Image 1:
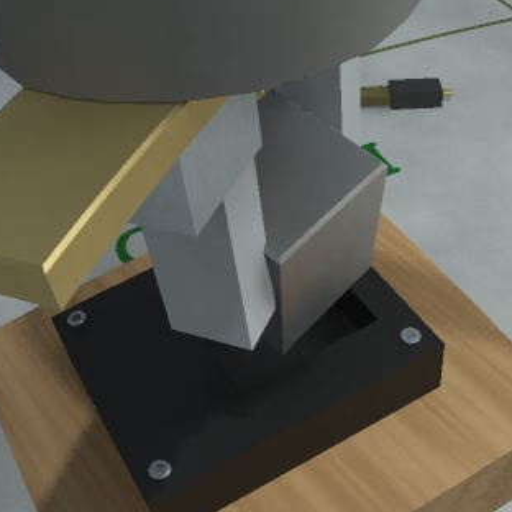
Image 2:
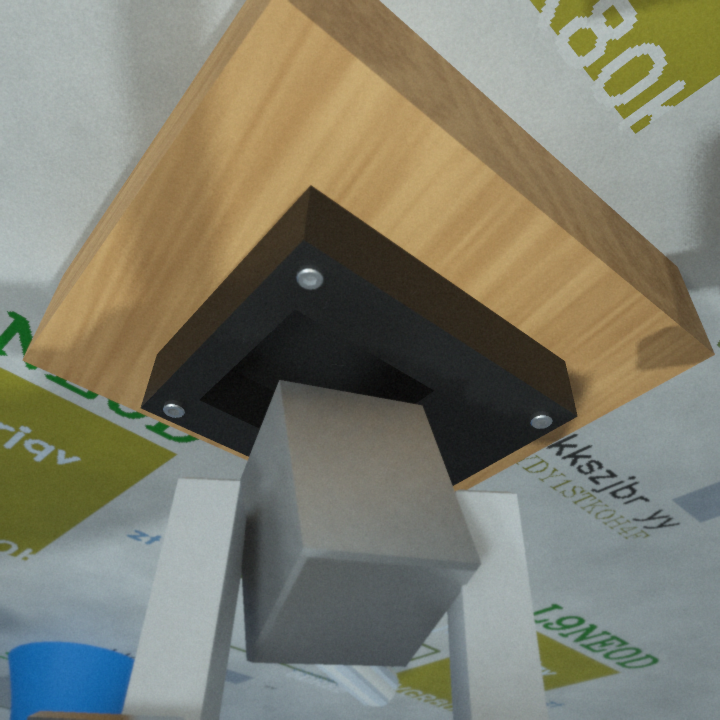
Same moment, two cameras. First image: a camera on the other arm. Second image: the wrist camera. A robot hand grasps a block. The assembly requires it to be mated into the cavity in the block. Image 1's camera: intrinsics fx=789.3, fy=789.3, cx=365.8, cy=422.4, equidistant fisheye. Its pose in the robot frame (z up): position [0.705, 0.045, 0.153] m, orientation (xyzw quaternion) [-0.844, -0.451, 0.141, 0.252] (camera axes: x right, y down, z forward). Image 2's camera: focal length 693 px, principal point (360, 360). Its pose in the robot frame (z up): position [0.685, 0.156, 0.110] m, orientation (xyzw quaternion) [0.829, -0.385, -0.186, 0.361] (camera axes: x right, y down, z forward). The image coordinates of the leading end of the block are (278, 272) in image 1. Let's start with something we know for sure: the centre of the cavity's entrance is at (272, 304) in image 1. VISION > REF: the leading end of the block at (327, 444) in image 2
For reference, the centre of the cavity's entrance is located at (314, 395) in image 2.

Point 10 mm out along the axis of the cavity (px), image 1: (267, 274)
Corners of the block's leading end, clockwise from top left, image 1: (192, 277), (275, 201), (365, 268), (282, 351)
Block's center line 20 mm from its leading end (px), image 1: (277, 219)
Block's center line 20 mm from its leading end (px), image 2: (344, 529)
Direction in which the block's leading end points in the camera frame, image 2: [-0.18, -0.61, 0.77]
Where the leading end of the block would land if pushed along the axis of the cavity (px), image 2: (331, 381)
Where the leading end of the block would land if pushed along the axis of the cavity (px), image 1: (285, 320)
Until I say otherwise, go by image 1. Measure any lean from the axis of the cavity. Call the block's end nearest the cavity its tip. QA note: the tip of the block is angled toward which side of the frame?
Left
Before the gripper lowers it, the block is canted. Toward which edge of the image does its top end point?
Right
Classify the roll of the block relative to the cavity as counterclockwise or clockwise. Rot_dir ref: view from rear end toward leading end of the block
Counterclockwise
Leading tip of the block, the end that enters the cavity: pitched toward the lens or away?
Away
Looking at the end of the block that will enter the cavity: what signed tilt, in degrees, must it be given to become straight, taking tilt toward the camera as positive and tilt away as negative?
15°
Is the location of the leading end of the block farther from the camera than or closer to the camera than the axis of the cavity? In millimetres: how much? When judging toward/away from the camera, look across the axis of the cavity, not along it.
5 mm closer
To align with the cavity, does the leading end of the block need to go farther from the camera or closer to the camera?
Farther
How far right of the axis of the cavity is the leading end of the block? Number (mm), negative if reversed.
2
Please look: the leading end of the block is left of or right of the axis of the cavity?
Right
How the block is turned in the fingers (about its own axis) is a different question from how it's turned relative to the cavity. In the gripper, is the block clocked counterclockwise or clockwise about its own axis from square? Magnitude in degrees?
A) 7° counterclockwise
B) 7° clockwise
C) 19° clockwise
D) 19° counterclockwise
C
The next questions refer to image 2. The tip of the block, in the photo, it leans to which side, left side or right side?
left
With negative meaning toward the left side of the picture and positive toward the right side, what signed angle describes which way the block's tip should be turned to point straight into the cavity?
+11°
